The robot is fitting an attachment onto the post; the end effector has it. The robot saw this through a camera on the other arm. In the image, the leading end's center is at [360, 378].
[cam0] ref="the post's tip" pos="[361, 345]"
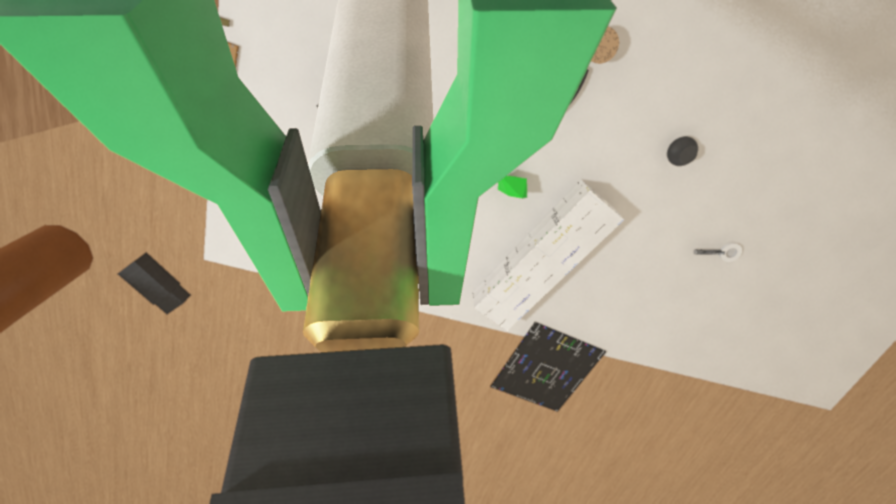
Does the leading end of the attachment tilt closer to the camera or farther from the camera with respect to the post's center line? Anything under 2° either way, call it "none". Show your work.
If it were straight, the attachment would be seen about 71° from end-on
It's seen about 65° from end-on
Its back end leans 71 - 65 = 6° closer to the camera, so its leading end points farther from the camera
So: Farther
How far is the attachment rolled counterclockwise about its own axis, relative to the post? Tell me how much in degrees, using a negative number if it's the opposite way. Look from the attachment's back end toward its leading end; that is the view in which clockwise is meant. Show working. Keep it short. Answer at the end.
Across its leading end, its midline runs from [268, 385] to [450, 372]
Matched to the post, that would run from [268, 385] to [450, 372]
So it's rolled about 0°
So: 0
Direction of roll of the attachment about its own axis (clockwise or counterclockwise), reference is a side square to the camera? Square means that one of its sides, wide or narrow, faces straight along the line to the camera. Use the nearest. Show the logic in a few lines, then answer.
Across its leading end, its midline runs from [268, 385] to [450, 372]
Square to the camera, that would run from [264, 378] to [449, 378]
So it's rolled about 9° counterclockwise
So: Counterclockwise
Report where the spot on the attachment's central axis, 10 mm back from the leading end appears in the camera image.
[356, 451]
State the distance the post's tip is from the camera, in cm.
7.0 cm
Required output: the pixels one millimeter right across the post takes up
6.8
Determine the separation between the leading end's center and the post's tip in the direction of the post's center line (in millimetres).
5.0
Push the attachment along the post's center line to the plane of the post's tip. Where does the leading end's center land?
[362, 346]
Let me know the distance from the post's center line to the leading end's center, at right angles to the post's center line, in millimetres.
0.2
